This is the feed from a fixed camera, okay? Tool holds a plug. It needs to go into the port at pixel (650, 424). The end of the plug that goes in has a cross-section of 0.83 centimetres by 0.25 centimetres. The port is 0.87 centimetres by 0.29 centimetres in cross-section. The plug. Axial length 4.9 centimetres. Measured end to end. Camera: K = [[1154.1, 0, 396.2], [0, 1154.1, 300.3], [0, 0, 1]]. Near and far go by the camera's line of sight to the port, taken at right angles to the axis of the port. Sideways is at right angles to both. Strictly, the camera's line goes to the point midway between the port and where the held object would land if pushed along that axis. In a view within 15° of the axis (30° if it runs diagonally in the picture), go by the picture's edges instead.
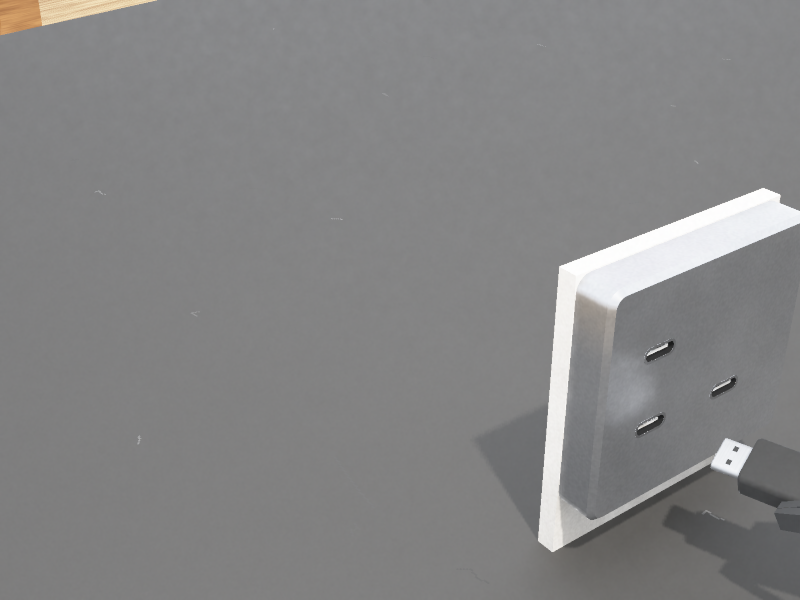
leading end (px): (718, 453)
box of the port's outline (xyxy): [636, 414, 663, 435]
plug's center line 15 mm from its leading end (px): (784, 478)
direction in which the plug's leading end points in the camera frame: [-0.79, -0.29, 0.54]
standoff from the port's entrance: 12.5 mm
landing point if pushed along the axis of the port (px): (674, 426)
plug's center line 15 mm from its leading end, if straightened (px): (775, 487)
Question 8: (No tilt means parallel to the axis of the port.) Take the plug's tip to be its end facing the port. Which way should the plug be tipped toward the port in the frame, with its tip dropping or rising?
rising
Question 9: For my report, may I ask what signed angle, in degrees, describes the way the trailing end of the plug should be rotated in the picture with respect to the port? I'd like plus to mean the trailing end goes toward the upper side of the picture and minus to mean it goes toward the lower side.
-10.6°
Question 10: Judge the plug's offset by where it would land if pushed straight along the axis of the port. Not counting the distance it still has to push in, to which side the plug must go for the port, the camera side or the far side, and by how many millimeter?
To the camera side, 9.3 mm.
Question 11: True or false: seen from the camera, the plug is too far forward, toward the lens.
False
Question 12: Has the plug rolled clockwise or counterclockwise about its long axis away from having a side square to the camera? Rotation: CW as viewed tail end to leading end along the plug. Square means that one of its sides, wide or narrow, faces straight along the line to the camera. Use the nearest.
clockwise
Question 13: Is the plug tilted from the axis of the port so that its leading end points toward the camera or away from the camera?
toward
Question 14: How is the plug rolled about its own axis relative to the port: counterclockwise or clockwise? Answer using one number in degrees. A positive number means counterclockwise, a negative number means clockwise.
23.6
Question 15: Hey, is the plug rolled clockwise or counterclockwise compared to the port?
counterclockwise
